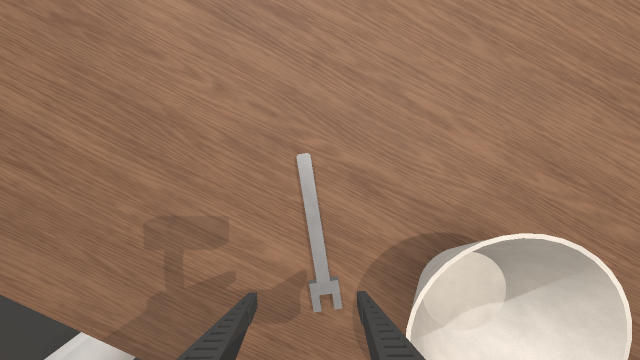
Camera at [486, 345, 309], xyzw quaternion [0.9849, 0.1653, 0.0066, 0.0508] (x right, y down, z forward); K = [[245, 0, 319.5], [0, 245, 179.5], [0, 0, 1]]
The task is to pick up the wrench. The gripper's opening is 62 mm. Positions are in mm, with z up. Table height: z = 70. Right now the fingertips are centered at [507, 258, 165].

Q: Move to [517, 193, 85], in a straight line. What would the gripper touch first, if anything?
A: Nothing
